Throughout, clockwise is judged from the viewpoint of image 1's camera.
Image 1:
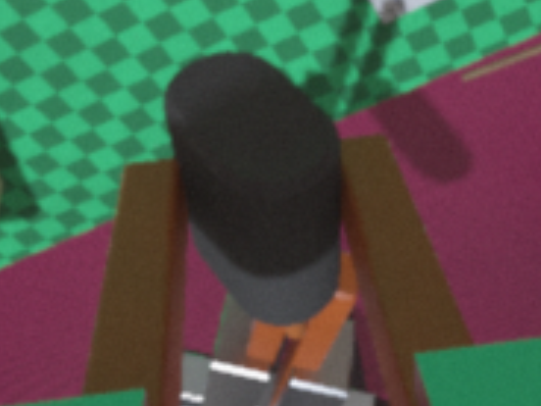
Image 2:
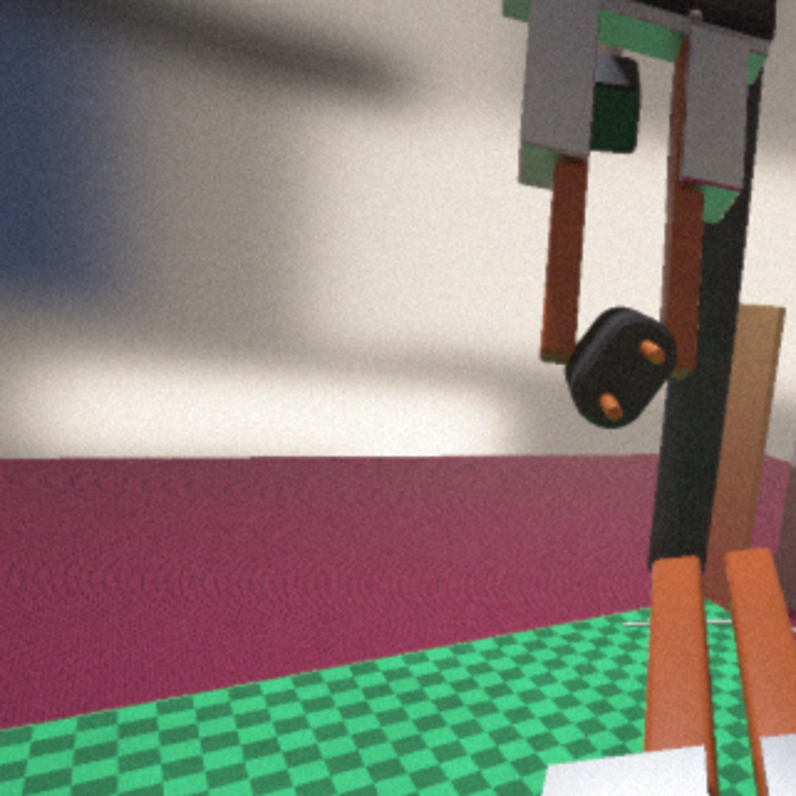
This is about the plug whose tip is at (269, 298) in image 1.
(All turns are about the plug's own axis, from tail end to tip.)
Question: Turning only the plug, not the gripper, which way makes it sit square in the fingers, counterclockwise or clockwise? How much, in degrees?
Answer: 30° clockwise

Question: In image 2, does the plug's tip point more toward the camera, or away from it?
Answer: Toward

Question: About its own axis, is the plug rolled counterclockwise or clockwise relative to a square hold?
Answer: Counterclockwise
